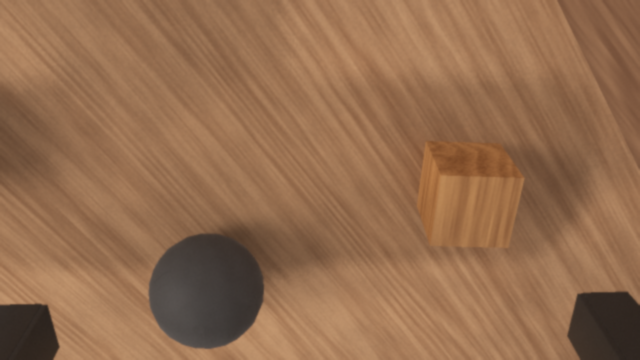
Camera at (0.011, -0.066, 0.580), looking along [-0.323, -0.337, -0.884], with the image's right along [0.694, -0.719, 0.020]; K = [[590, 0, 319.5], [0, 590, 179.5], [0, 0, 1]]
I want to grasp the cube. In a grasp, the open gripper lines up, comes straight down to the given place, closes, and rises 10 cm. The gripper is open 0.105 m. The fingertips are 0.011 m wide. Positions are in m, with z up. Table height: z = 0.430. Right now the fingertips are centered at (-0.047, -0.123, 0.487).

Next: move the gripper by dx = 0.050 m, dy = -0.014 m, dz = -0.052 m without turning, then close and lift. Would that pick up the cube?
No
